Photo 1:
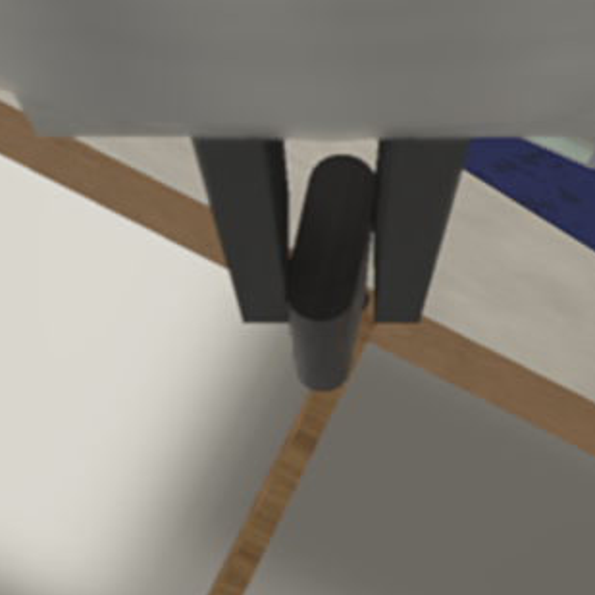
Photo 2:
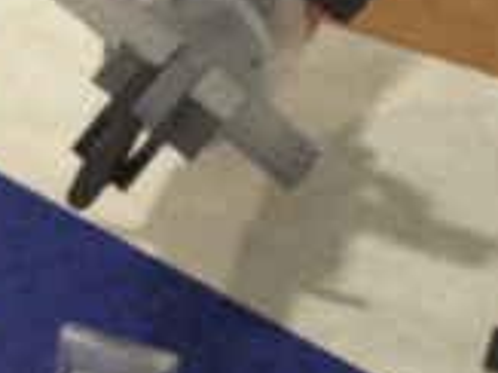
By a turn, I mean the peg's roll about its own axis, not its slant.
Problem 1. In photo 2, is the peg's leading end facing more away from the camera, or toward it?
Toward

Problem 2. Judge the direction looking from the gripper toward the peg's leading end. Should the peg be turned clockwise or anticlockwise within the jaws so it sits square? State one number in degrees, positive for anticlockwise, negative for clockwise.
11

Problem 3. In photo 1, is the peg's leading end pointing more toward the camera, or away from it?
Away
